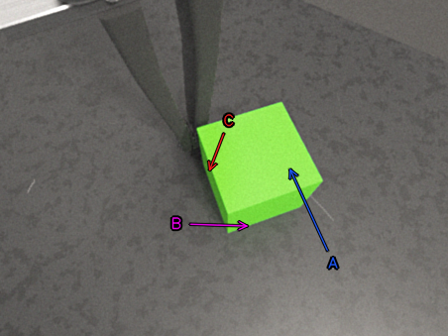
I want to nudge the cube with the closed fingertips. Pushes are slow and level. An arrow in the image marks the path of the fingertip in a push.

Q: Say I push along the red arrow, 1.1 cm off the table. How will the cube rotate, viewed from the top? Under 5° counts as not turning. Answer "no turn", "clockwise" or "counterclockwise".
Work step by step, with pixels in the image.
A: The push goes from (223, 133) to (209, 169).
In the image, it goes mostly down.
The center of mass is at (253, 171). Projected to the push's height, it's at (251, 179).
The push's line passes left of the center of mass.
Pushing down, left of the center of mass, turns it counterclockwise.
Answer: counterclockwise
